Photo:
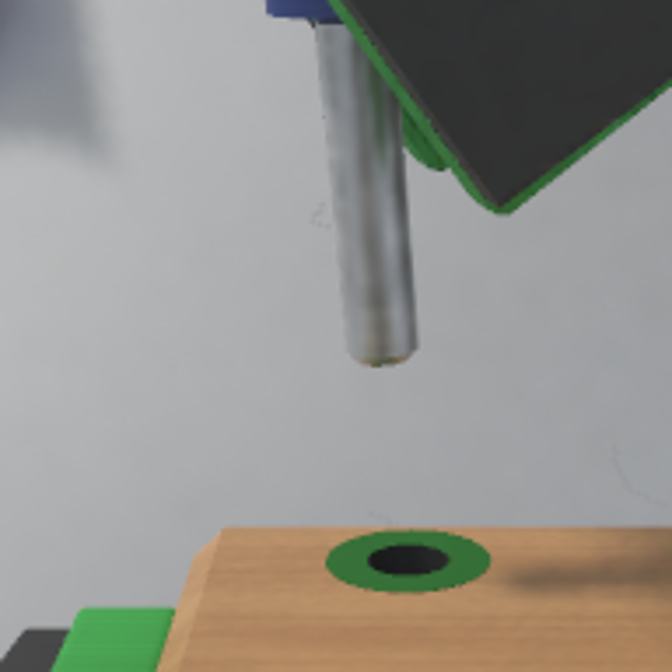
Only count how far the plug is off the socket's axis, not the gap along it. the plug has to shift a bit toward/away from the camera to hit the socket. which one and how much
away, 3 mm
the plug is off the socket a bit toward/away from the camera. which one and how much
toward, 3 mm
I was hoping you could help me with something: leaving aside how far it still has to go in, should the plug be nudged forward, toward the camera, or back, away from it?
back
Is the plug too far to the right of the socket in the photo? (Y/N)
N
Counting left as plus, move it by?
-1 mm
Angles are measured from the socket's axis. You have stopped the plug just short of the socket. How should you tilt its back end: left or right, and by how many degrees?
Right, 4°
